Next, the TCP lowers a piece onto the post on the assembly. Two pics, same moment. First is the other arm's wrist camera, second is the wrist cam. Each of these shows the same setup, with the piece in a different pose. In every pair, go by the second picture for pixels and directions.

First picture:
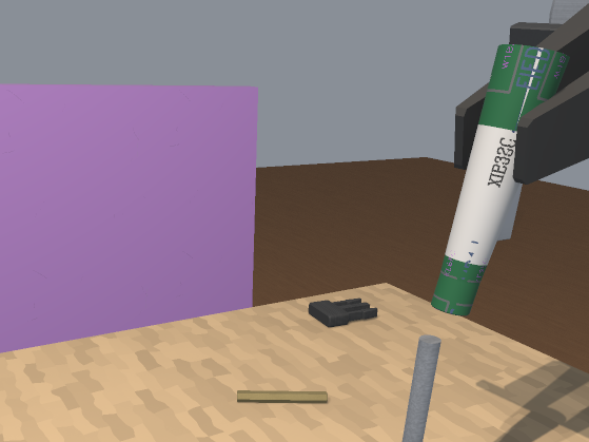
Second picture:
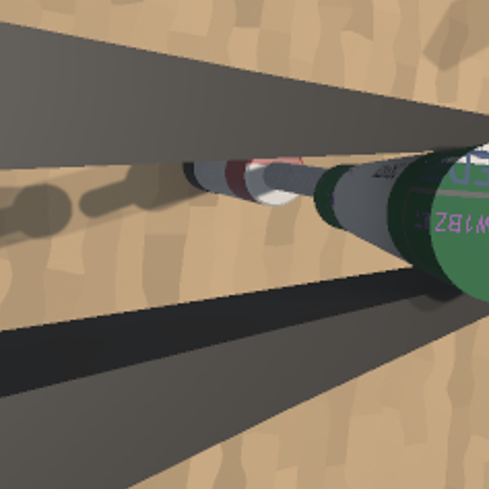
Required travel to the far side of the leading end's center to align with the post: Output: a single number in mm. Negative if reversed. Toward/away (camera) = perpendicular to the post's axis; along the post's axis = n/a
+7.0
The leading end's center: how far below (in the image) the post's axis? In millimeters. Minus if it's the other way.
+1.7
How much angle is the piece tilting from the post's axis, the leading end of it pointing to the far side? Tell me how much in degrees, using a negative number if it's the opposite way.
+10
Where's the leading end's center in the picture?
(346, 196)

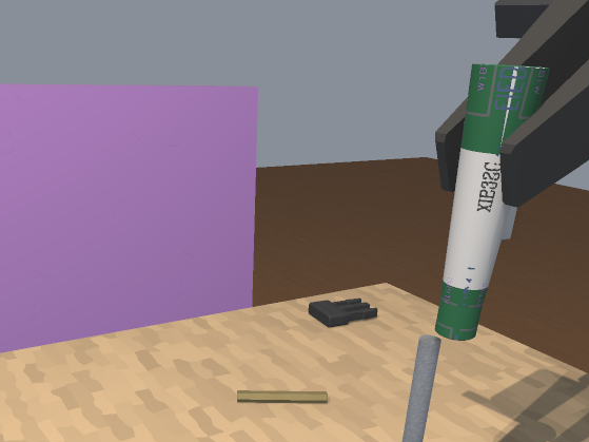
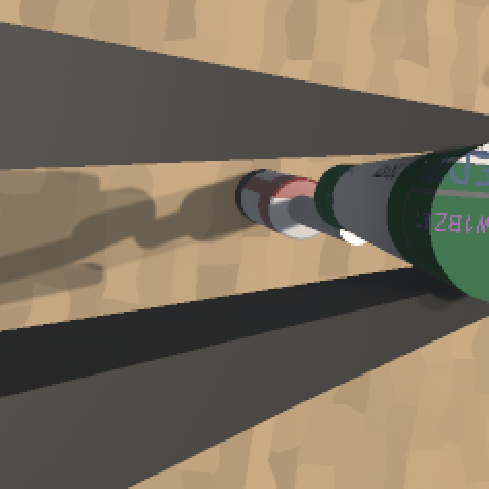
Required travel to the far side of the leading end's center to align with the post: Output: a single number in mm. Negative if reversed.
+4.5
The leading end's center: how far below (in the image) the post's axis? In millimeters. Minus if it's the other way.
-4.6
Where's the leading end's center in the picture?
(346, 196)

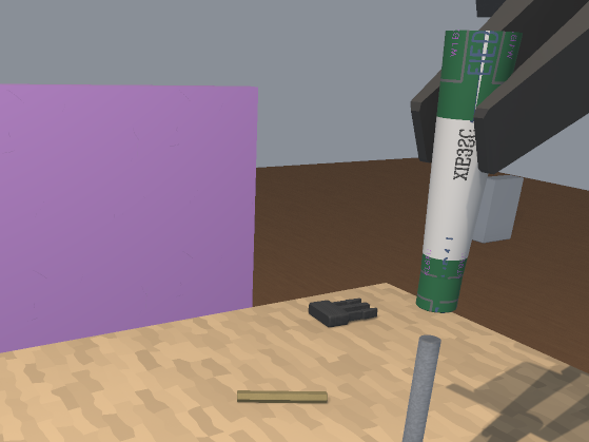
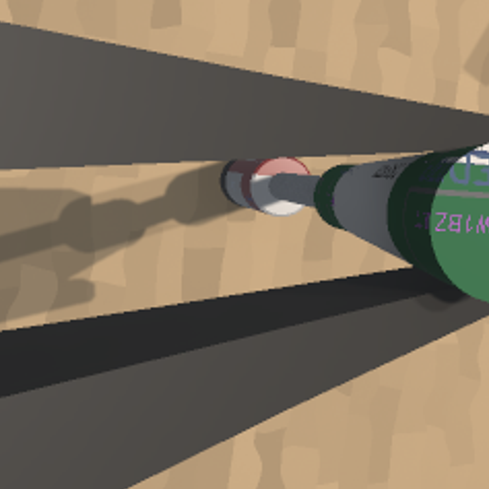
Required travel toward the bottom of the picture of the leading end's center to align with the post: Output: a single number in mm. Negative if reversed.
0.0
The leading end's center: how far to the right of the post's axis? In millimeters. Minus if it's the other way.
0.0
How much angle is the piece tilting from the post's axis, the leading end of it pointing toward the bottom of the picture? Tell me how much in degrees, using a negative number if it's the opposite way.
0
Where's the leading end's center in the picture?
(346, 196)

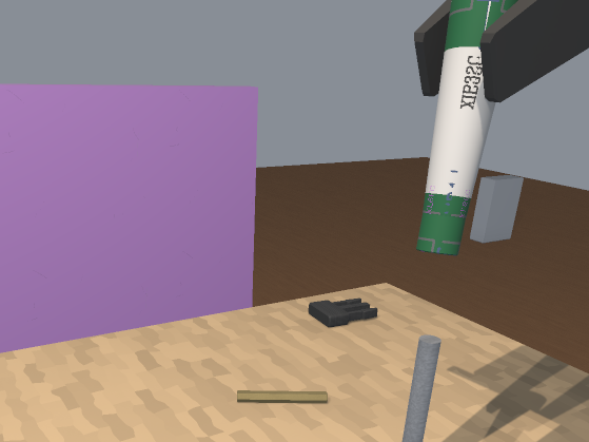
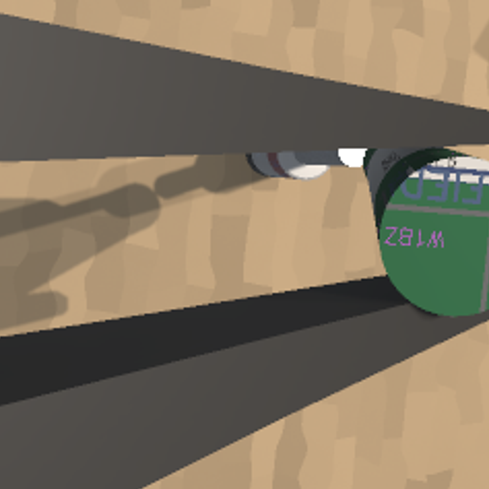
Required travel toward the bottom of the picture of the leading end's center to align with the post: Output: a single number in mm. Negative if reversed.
-2.1
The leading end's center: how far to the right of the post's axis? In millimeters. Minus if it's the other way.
+0.8
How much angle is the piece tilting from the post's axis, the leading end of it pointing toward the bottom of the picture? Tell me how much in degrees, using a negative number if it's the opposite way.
-6
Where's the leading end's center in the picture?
(395, 162)

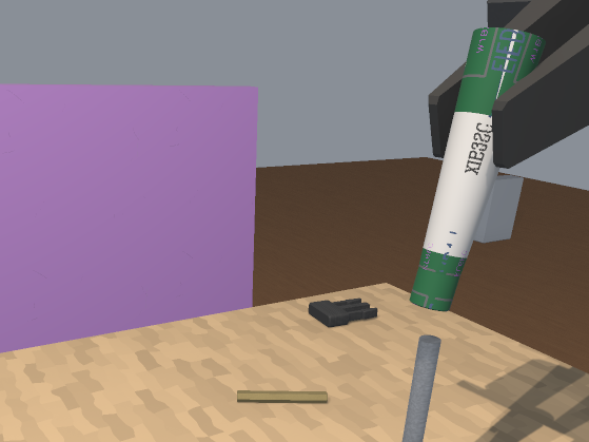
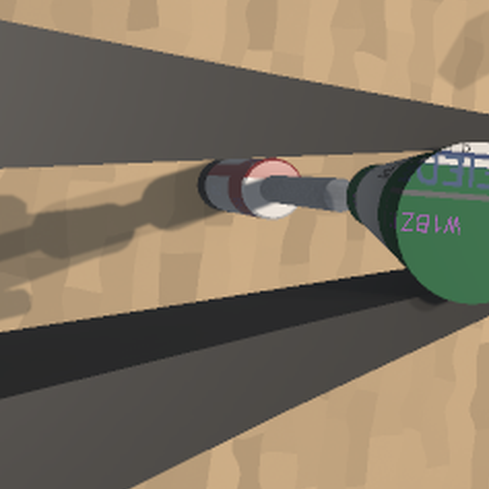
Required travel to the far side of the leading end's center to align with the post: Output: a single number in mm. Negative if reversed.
-3.1
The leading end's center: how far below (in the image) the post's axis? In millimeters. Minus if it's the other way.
-0.4
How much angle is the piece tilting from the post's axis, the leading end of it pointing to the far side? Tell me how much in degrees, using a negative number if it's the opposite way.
+12
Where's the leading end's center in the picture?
(378, 196)
